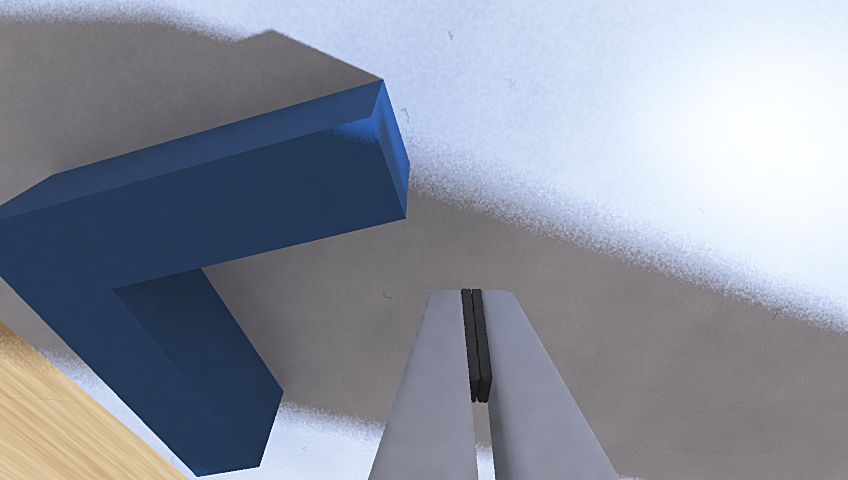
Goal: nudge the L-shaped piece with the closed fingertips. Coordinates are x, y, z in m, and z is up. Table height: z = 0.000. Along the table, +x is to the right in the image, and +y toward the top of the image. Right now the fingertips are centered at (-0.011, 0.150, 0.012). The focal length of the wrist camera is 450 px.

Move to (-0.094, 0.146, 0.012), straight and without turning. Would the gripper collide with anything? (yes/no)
yes

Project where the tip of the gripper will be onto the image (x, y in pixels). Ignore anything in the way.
(79, 310)

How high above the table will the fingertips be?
0.012 m
